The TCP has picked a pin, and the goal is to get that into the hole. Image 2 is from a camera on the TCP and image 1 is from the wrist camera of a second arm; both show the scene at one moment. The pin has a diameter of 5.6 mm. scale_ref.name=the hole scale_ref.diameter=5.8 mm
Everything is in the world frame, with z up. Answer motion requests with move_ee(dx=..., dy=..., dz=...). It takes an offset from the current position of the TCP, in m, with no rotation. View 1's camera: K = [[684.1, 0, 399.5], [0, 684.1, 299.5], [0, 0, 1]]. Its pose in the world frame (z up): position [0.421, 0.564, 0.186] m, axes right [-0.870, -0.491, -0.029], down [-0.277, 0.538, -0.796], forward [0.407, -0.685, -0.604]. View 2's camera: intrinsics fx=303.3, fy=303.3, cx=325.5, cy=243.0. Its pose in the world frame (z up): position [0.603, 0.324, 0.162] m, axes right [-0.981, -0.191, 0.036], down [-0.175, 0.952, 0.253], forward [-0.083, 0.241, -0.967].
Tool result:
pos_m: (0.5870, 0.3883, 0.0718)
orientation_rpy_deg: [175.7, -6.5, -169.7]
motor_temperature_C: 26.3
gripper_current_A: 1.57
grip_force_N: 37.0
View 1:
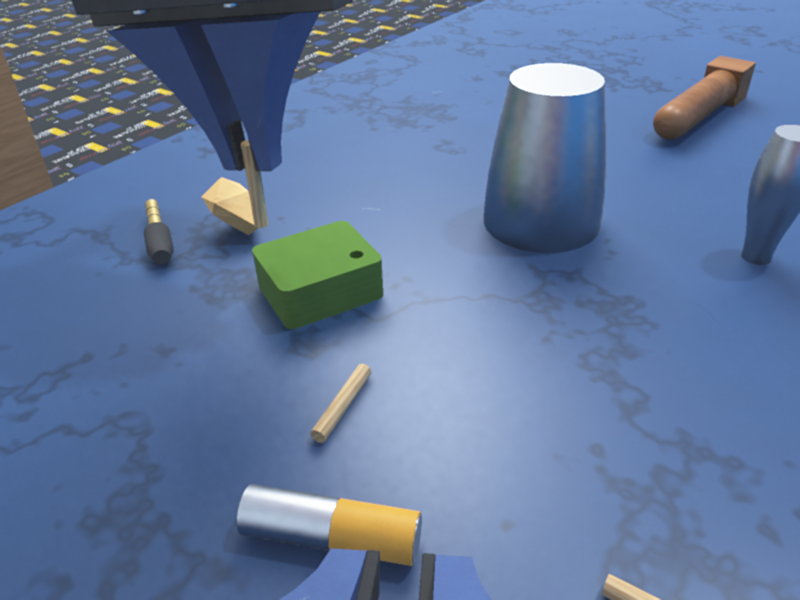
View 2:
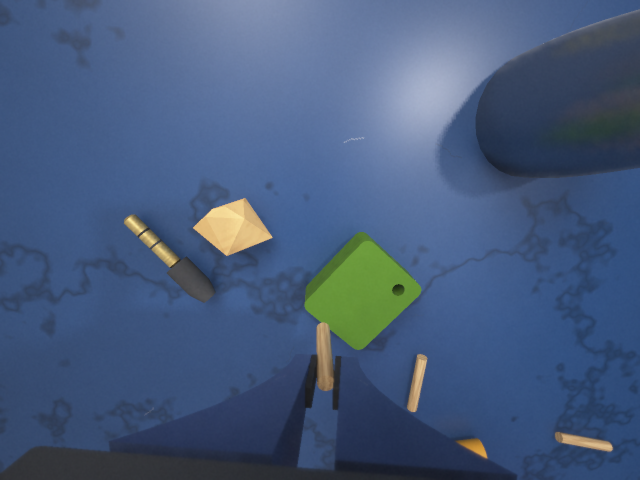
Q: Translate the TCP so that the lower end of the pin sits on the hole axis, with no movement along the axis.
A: move_ee(dx=-0.0326, dy=-0.0172, dz=0.0000)
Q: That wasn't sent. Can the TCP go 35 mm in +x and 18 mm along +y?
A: move_ee(dx=0.0350, dy=0.0180, dz=0.0000)
